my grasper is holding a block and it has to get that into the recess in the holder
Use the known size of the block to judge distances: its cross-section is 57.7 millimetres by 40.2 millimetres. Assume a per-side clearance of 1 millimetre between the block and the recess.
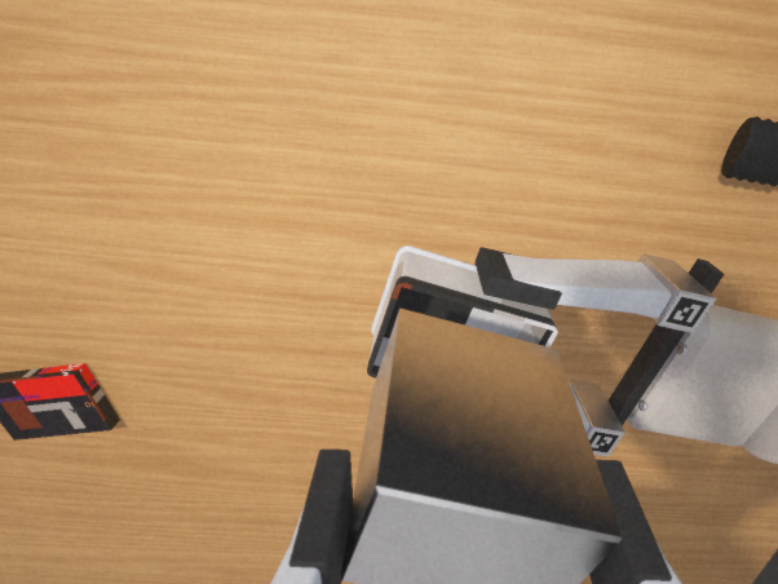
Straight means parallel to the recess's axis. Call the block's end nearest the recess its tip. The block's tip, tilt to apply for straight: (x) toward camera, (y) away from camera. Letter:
y

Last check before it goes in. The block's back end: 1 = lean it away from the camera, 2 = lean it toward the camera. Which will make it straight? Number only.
2

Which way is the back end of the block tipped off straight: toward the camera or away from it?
The back end is tipped away from the camera.

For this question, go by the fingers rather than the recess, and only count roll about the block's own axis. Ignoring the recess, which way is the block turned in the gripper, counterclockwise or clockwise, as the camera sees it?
It's turned clockwise in the gripper.

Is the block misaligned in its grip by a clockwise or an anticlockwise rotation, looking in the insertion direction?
Clockwise

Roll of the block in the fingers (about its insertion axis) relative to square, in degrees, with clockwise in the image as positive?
15°
